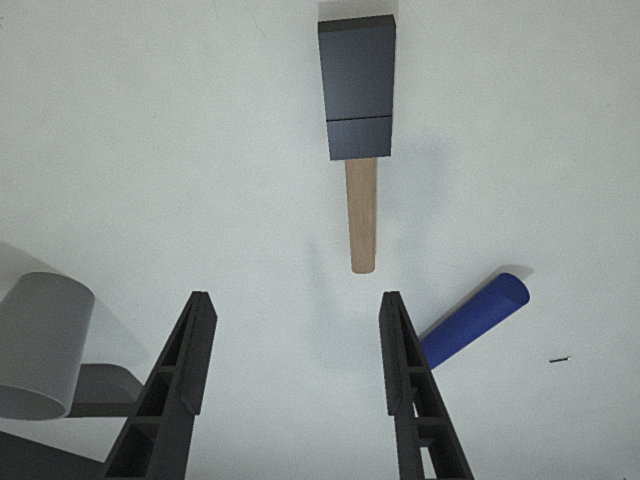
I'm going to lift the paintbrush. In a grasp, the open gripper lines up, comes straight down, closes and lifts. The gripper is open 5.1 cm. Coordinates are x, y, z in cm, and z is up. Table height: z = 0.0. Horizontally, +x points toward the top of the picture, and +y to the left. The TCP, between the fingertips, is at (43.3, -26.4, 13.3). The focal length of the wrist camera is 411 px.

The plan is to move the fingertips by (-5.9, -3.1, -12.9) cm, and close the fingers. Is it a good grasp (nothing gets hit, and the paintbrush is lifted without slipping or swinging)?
Yes.

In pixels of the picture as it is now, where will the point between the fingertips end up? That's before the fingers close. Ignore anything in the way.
(360, 172)

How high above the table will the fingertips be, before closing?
0.4 cm

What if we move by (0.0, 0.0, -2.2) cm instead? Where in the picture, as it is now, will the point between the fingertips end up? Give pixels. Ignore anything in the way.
(299, 248)

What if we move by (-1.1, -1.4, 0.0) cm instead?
(341, 322)

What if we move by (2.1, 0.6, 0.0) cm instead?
(271, 264)

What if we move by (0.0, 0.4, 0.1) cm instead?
(284, 307)

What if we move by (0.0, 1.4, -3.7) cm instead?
(263, 216)

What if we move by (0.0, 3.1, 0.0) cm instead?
(194, 303)

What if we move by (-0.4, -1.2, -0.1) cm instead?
(336, 308)

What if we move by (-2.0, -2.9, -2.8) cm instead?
(376, 267)
